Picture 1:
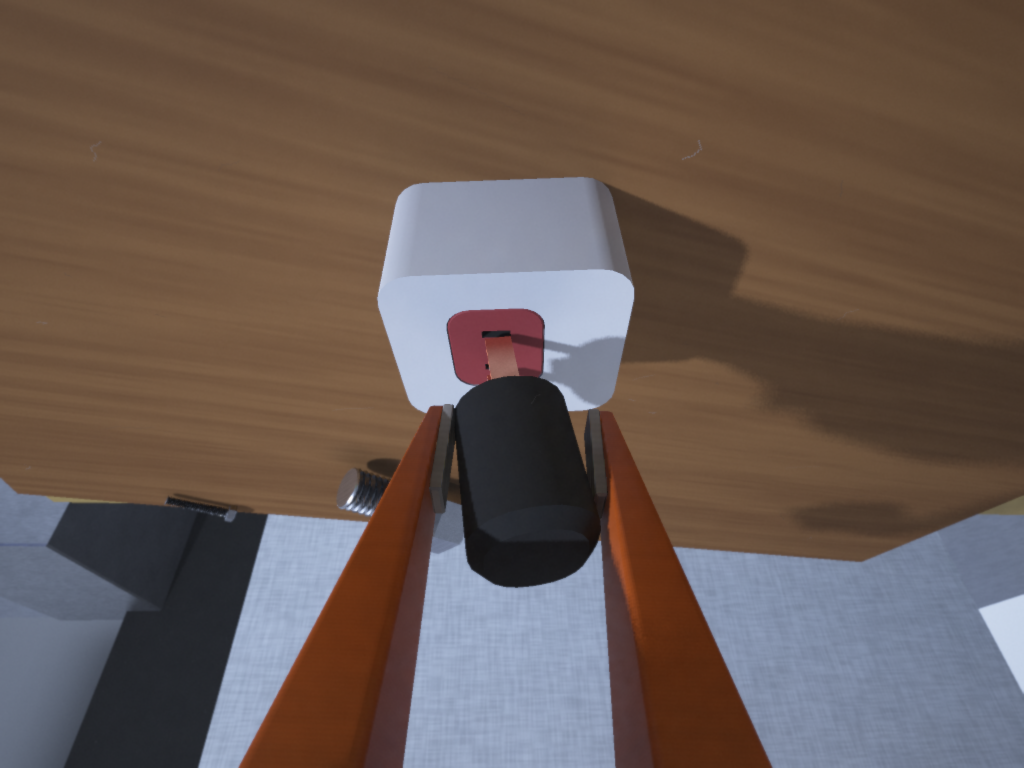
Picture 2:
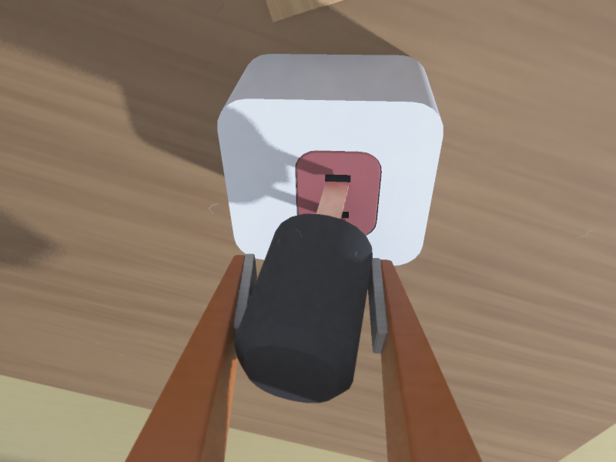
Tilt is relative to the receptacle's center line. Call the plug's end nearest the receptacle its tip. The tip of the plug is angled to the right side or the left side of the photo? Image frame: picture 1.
It is angled to the left side.

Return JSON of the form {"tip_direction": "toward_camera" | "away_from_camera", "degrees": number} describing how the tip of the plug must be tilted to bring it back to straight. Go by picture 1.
{"tip_direction": "toward_camera", "degrees": 7}

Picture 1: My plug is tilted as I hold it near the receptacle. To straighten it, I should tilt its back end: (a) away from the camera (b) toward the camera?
a

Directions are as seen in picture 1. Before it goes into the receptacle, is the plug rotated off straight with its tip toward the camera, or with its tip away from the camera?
It's rotated with its tip away from the camera.
